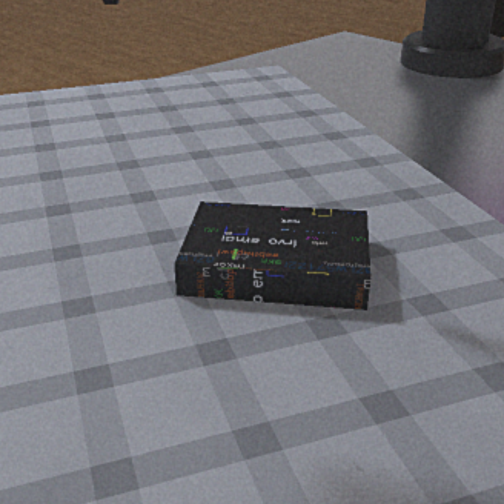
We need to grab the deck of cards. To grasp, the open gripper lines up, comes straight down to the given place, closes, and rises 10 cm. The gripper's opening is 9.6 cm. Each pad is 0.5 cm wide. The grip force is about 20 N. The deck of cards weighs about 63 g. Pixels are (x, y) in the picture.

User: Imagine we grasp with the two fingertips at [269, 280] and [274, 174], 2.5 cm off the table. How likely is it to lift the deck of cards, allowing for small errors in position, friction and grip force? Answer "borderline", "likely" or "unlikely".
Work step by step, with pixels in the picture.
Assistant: Way in: clear.
Between the pads: nothing. They close 0.9 cm short of it.
Answer: unlikely
